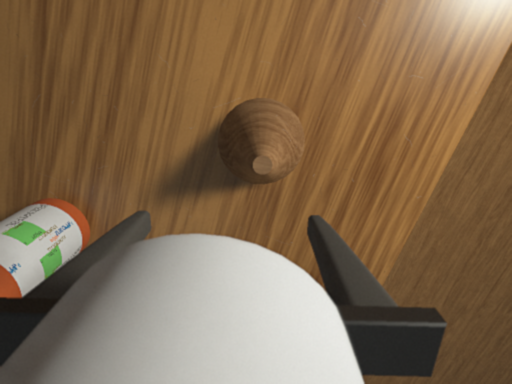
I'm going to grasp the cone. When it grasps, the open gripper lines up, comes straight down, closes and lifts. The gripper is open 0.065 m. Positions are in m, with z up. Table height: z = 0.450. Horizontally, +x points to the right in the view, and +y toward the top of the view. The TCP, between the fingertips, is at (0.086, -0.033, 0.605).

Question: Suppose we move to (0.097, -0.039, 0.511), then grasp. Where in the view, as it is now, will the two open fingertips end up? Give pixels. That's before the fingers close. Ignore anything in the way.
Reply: (210, 171) and (303, 174)

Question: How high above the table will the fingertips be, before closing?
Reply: 0.061 m

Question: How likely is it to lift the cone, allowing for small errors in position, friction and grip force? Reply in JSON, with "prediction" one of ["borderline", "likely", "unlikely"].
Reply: {"prediction": "borderline"}

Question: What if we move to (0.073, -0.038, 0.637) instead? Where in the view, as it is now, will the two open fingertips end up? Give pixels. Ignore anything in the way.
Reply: (81, 276) and (280, 281)

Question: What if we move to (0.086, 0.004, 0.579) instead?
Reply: (159, 121) and (303, 125)
